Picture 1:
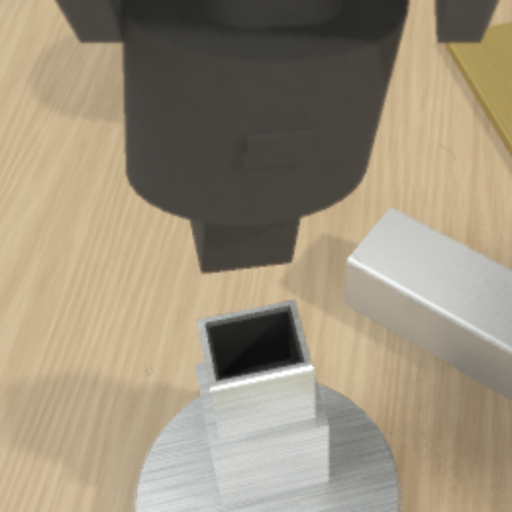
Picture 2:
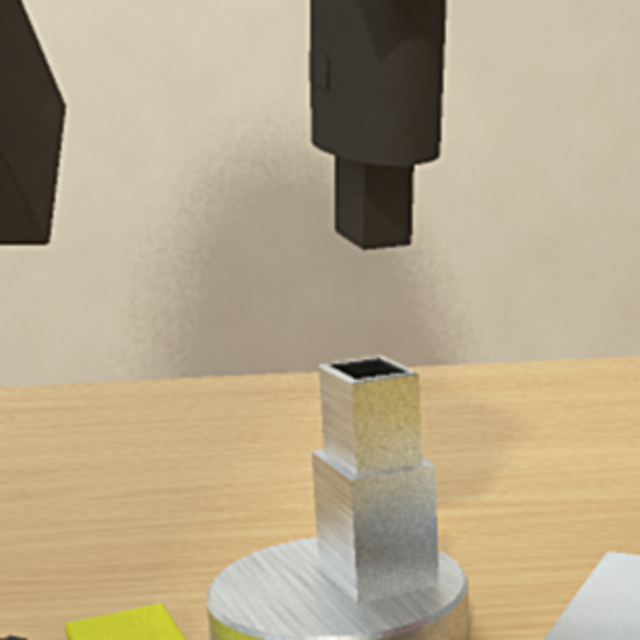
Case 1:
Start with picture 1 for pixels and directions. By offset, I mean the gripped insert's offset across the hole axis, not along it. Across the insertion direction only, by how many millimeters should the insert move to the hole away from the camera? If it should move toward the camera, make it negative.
-2.3 mm
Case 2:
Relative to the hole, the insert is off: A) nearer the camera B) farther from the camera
B
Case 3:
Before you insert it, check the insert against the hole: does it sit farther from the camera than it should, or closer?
Farther
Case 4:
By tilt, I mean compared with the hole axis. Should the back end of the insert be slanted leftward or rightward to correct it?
It should be slanted leftward.
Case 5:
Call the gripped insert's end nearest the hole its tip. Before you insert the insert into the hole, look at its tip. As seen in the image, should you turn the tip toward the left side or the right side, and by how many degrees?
The right side, 9 degrees
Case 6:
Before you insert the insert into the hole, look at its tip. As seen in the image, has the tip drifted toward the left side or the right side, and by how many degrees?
The left side, 9 degrees
